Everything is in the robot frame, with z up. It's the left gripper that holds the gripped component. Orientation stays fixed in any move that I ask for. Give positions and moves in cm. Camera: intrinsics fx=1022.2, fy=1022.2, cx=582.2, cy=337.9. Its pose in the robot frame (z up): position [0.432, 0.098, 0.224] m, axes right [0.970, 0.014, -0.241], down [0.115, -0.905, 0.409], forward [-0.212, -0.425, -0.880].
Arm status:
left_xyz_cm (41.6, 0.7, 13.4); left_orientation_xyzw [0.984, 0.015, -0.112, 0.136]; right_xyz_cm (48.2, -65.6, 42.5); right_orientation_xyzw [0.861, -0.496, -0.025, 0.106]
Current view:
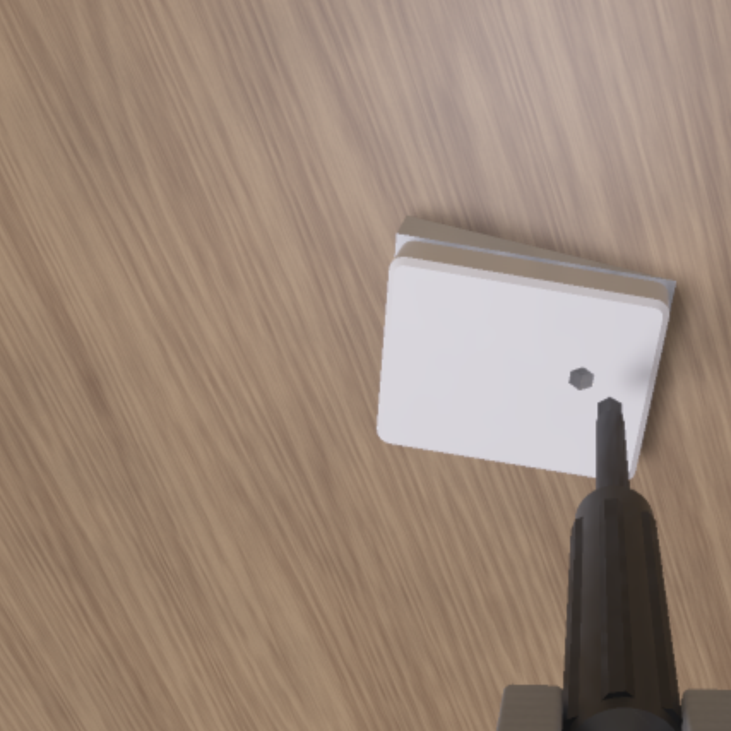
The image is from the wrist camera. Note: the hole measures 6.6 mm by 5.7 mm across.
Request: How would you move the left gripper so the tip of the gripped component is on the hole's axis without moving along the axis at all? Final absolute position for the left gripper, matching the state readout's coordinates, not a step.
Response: (40.9, 0.8, 13.5)

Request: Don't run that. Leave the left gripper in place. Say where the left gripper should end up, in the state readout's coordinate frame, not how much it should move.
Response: (41.6, 0.7, 13.4)
